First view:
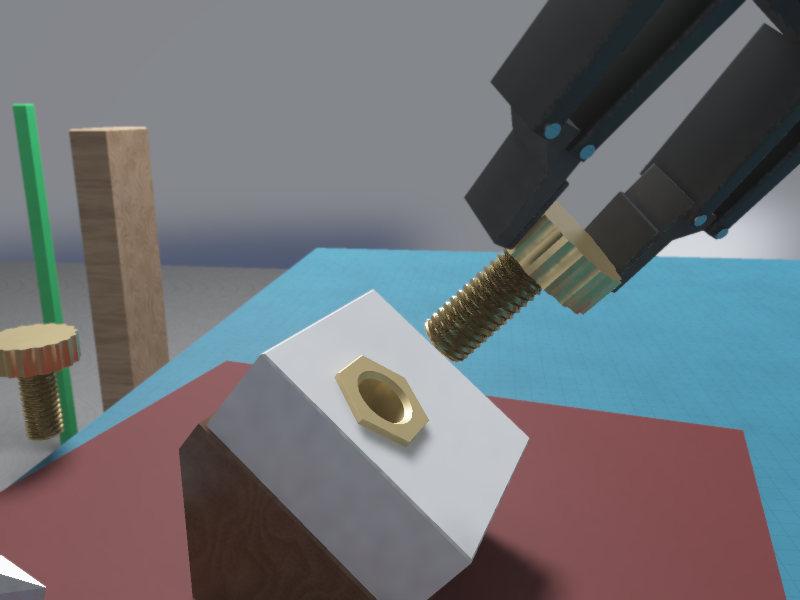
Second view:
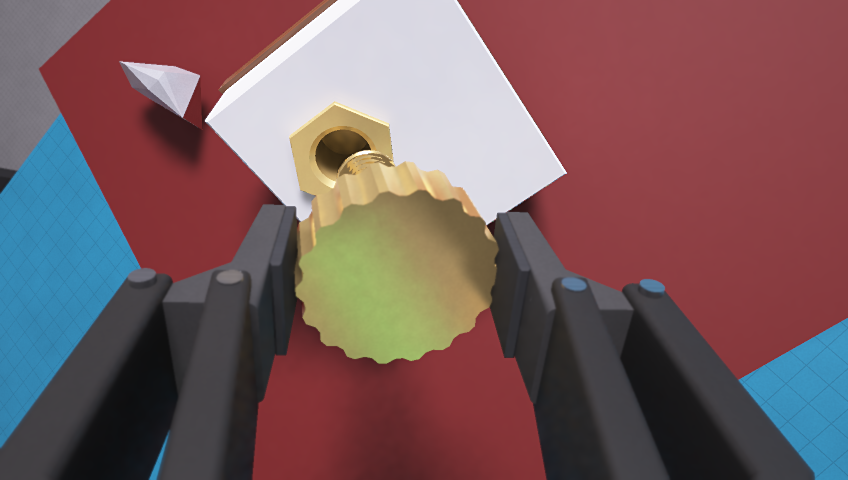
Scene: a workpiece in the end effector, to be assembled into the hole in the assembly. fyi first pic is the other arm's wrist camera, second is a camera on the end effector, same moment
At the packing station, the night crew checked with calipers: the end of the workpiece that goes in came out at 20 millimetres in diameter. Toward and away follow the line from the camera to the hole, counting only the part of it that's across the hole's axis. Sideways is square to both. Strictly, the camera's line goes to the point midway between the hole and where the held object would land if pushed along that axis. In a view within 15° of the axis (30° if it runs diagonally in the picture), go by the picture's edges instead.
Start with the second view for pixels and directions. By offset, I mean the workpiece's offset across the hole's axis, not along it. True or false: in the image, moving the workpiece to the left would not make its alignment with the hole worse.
True
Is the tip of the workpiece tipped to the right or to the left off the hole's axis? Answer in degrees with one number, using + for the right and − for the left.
-7
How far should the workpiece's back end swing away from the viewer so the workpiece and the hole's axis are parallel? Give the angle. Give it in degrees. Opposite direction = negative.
-1
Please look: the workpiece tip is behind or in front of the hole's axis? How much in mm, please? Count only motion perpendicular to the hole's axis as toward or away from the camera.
4.5 mm in front
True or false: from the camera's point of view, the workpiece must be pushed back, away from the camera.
True
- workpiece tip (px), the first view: [443, 342]
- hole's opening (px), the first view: [385, 396]
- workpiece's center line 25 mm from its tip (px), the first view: [493, 296]
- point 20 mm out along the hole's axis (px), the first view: [418, 360]
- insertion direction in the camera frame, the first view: [-0.59, 0.69, 0.43]
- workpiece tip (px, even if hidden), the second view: [367, 178]
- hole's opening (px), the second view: [343, 158]
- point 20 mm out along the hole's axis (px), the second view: [342, 181]
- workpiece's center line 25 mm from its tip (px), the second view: [379, 214]
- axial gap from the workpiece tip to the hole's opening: 27.5 mm
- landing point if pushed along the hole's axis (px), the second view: [366, 147]
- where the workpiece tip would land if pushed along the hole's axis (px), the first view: [397, 390]
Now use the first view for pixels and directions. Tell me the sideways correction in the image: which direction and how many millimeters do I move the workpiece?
Left, 1.8 mm
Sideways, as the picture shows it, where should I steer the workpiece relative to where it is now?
Further left
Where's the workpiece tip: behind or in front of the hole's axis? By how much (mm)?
9.0 mm behind
